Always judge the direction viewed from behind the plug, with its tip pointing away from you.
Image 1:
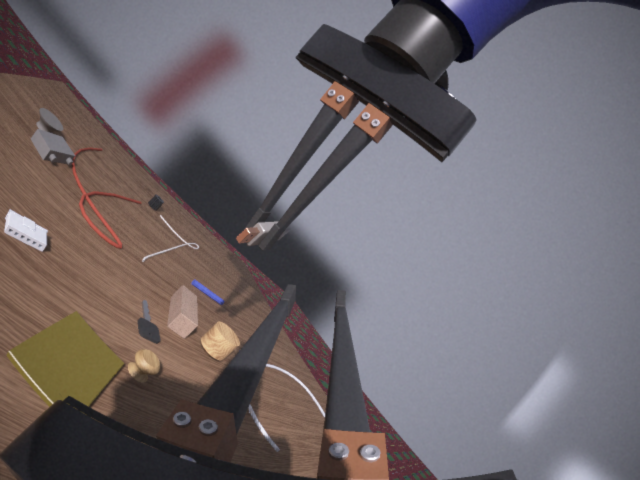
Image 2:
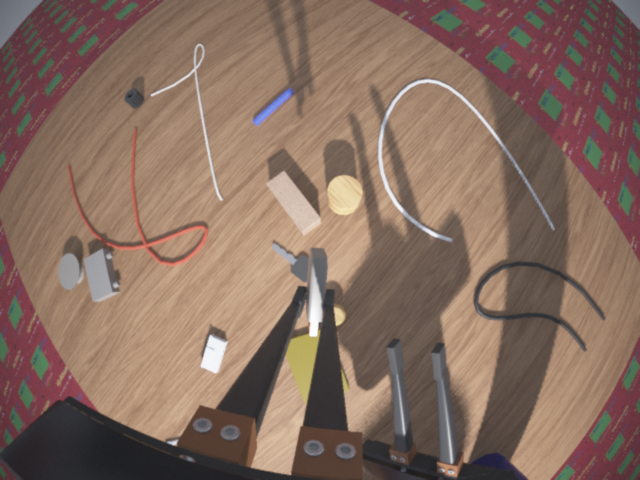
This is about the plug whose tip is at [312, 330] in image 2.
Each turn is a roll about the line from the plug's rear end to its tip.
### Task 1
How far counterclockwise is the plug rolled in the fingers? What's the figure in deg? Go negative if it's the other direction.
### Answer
12.6
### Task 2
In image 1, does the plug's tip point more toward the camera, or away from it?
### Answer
Toward
